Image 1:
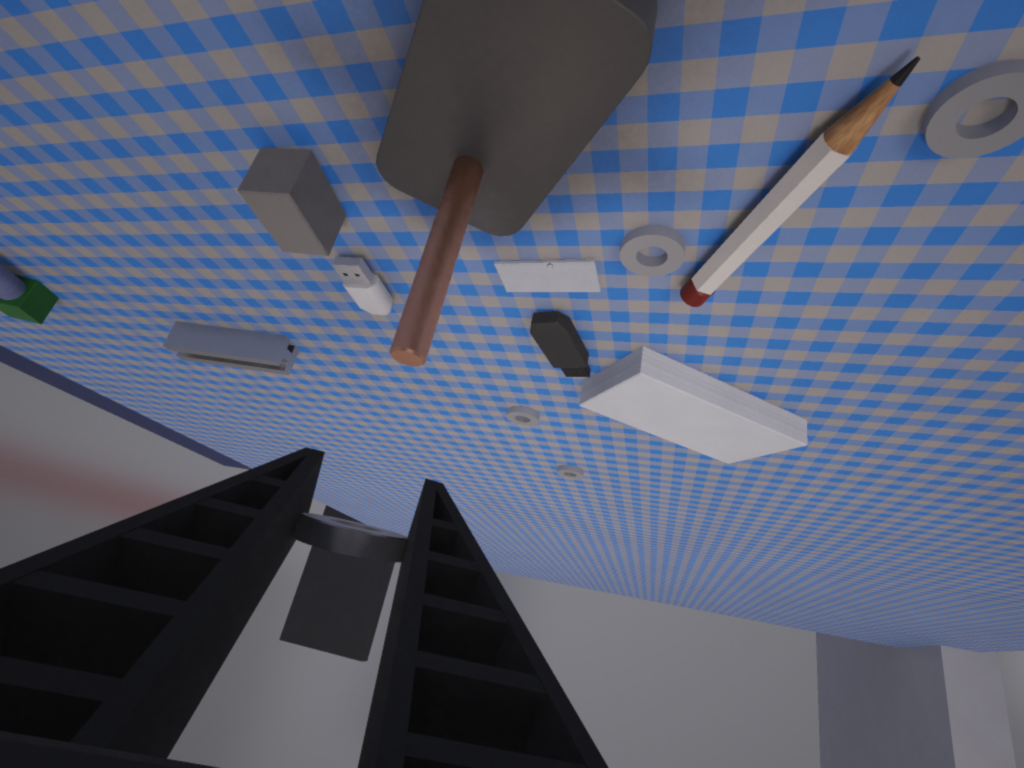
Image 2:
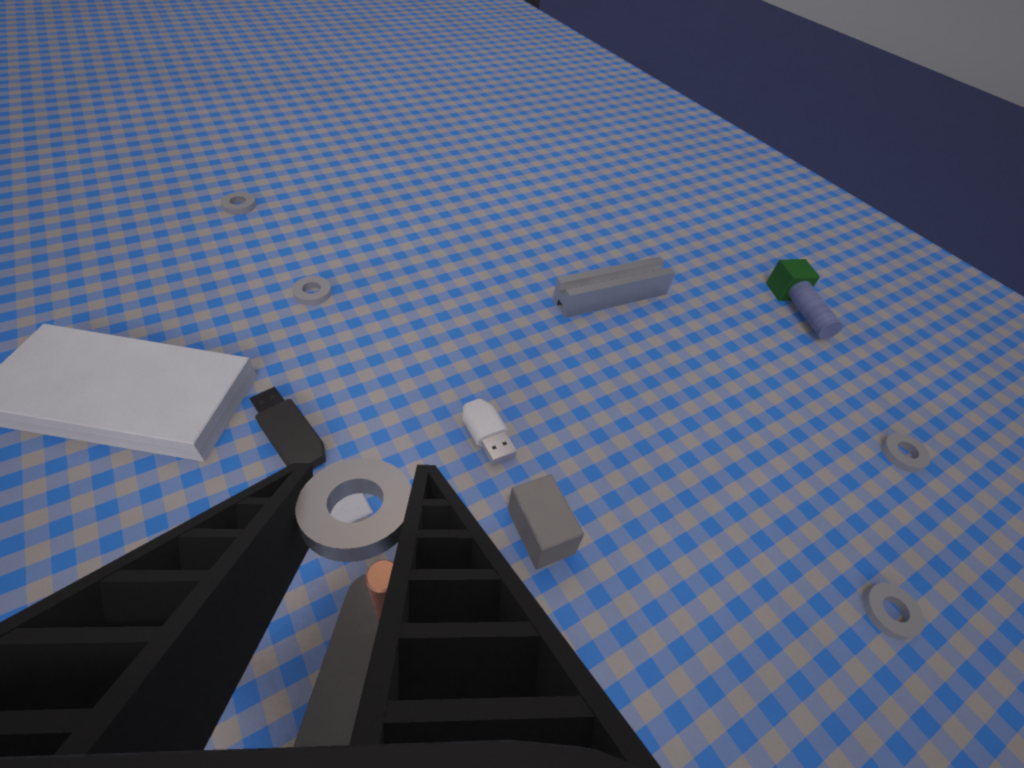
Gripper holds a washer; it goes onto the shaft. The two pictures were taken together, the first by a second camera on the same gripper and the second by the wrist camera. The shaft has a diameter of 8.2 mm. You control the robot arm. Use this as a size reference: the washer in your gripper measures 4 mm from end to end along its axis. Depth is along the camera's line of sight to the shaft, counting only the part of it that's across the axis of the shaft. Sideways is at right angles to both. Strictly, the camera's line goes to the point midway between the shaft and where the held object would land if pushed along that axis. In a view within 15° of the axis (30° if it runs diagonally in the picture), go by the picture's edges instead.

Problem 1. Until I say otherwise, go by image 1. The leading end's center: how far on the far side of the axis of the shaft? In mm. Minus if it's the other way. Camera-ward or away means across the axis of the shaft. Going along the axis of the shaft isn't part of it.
-2.7
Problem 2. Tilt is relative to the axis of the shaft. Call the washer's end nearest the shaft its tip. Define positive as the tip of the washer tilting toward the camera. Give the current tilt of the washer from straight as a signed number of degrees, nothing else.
10
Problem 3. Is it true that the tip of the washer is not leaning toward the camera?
No
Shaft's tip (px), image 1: [406, 358]
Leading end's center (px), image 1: [356, 525]
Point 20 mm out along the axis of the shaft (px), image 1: [379, 443]
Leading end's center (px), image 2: [357, 514]
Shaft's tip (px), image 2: [382, 574]
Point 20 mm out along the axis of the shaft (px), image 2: [373, 539]
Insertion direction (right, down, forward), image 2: [-0.09, 0.64, 0.76]
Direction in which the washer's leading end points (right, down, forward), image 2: [-0.08, 0.77, 0.64]
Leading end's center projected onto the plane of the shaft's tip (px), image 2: [378, 585]
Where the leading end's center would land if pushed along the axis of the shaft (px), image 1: [410, 354]
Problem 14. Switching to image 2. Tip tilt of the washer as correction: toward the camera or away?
As correction, the tip should be tilted 10° away from the camera.
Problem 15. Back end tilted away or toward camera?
away
